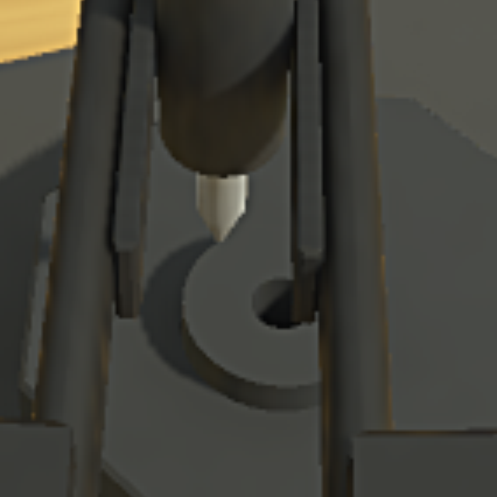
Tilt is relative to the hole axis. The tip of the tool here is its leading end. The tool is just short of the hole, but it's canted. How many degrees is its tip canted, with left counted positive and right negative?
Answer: -2°

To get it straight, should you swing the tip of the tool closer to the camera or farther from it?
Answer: closer

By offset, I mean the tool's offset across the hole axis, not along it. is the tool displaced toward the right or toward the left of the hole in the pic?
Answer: toward the left

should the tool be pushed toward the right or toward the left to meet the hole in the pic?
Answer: toward the right

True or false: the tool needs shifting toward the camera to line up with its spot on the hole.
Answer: False

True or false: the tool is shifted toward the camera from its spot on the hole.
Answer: True

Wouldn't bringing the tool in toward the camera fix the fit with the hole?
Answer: No
